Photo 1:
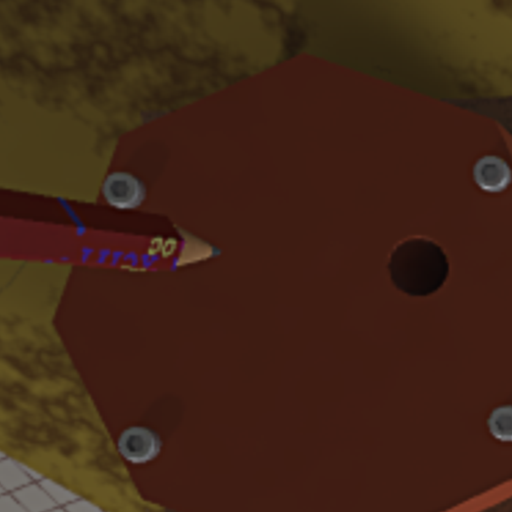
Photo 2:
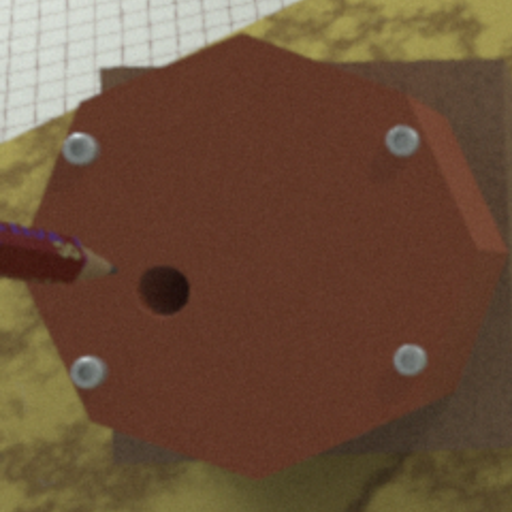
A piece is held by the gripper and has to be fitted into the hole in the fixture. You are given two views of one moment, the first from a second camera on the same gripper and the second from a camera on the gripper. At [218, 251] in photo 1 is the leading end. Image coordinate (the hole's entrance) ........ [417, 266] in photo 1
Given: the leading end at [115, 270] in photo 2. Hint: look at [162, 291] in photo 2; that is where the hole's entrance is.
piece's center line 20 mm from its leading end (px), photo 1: [125, 239]
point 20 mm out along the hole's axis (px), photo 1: [369, 246]
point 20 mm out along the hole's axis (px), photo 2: [100, 292]
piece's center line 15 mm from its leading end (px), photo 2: [56, 260]
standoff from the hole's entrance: 38.3 mm
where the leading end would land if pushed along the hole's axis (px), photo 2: [231, 272]
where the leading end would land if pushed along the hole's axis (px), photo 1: [339, 289]

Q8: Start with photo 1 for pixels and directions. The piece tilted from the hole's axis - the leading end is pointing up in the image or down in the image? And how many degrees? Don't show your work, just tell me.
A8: up, 6°

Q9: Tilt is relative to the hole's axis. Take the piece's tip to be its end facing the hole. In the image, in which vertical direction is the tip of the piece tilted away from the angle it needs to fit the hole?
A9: Up

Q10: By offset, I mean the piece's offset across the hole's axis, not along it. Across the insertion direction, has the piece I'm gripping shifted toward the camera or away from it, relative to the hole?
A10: It has shifted away from the camera.

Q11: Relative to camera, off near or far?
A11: Far
